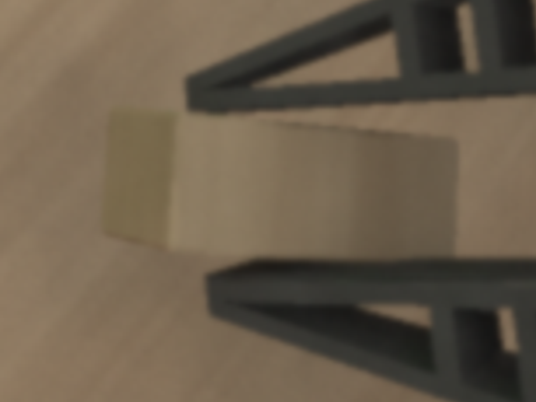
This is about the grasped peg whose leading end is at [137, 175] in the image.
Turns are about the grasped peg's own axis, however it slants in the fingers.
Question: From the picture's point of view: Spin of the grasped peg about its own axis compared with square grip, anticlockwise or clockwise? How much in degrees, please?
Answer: clockwise, 5 degrees
